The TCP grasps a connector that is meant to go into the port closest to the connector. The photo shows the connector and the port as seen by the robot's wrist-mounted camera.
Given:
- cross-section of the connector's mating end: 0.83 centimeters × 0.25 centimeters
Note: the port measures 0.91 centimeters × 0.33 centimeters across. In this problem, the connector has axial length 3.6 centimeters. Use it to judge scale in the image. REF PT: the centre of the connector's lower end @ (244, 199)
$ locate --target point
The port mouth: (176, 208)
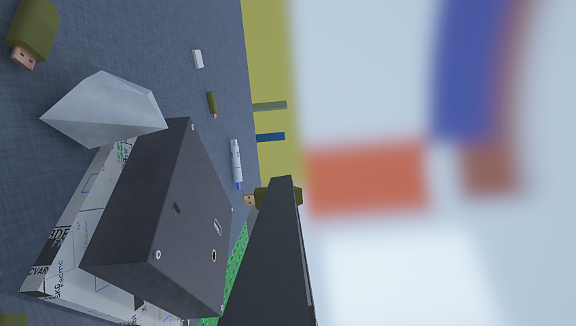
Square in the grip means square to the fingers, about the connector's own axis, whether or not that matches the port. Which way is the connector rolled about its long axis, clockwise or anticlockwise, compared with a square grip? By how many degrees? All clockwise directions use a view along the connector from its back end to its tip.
Hard to tell from this view: probably between 36° clockwise and 1° clockwise. I'd look again from closer, or from another side.
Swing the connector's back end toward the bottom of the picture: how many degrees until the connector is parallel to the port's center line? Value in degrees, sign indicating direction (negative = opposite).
-1
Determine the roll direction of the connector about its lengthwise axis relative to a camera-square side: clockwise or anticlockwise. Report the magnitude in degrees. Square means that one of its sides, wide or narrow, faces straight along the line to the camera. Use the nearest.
Can't tell exactly from this view: somewhere between 18° anticlockwise and 52° anticlockwise. A closer look or another angle would help.
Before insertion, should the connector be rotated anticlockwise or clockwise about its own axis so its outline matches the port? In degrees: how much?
Unclear from this view: somewhere between 4° anticlockwise and 39° anticlockwise. I'd look again from closer, or from another side.
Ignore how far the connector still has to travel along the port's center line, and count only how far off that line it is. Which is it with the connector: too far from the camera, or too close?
Too far from the camera, 9 mm.
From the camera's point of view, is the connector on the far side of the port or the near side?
The far side
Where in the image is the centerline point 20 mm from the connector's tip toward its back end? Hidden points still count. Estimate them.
(276, 197)
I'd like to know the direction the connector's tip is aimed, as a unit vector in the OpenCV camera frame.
[-1.00, 0.07, 0.04]
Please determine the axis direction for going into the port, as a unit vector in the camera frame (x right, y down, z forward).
[-1.00, 0.09, 0.02]
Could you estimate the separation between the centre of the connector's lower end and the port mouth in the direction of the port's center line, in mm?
38 mm
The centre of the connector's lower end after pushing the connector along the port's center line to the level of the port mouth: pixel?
(183, 204)
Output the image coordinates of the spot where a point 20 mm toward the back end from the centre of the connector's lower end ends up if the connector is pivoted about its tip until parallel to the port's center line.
(276, 196)
